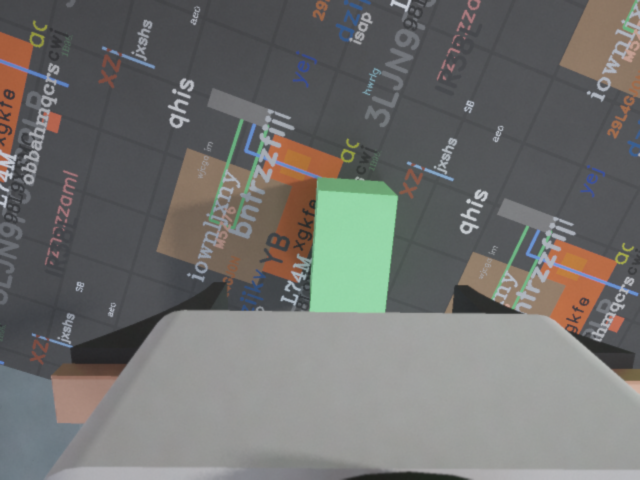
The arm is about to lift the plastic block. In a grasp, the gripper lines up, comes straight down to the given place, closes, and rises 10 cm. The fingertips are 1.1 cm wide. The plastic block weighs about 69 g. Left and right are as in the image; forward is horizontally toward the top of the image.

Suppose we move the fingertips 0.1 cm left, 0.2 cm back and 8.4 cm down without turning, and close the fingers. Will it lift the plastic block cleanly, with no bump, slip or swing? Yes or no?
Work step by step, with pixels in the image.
Open fingertips: [254, 239] and [403, 241]
Their height above the table: 1.0 cm
Way in: clear.
The fingers overlap it by 3.3 cm from their tips.
Width at the pads: 3.2 cm
Once gripped, the pads press on it head-on.
Weight: about 69 g
Center of mass: [348, 245], 0.1 cm horizontally from the middle of where it's gripped
The pads can hold that.
Answer: Yes

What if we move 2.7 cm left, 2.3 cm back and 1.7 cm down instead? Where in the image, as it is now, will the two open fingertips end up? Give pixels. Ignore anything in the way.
[163, 341] and [362, 343]

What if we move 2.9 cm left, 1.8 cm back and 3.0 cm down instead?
[167, 314] and [355, 316]

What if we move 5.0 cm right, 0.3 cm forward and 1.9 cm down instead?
[374, 269] and [575, 272]

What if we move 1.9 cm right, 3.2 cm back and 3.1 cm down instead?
[291, 343] and [472, 344]

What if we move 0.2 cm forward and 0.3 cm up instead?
[225, 296] and [456, 299]

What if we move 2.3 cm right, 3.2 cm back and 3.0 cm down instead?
[301, 344] and [484, 346]

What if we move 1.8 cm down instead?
[237, 279] and [441, 282]
